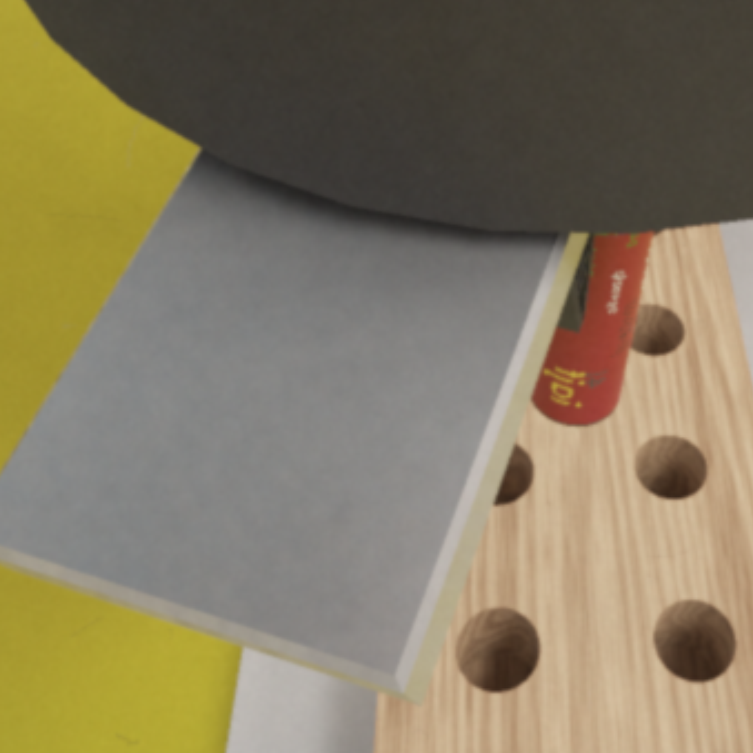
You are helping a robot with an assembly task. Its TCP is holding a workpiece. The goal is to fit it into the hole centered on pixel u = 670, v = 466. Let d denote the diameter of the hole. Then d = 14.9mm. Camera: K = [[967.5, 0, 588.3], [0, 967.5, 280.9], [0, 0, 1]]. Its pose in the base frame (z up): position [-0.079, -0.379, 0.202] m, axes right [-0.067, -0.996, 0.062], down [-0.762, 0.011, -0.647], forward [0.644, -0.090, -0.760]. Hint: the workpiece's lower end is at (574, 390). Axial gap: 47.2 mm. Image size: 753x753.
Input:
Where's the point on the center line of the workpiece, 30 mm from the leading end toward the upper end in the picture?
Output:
(594, 250)
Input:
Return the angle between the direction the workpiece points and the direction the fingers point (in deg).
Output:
16°
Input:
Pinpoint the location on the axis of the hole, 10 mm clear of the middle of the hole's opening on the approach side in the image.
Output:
(677, 440)
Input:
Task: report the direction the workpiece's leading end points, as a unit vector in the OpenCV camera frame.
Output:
[-0.10, 0.69, 0.71]
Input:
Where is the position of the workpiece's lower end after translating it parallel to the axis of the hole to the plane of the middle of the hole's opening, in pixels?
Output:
(561, 529)
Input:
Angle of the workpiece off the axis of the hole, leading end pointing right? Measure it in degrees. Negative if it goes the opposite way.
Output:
-2
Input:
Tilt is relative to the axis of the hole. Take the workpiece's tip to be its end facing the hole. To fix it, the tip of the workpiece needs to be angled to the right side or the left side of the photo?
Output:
It needs to be angled to the right side.
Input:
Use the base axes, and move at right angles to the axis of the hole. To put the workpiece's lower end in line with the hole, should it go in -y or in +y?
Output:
-y
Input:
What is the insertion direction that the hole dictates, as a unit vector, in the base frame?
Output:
[0.00, 0.00, -1.00]
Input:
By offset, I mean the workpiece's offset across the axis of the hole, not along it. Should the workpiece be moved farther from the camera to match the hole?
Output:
Yes
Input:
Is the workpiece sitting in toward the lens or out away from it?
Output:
in
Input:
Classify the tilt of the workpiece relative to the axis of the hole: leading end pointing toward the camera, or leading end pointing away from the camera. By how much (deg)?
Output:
toward, 4°
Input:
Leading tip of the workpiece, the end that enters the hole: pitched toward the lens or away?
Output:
Toward the lens
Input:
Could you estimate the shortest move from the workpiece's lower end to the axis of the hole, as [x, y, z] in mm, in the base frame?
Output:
[12.8, -22.6, 0.0]
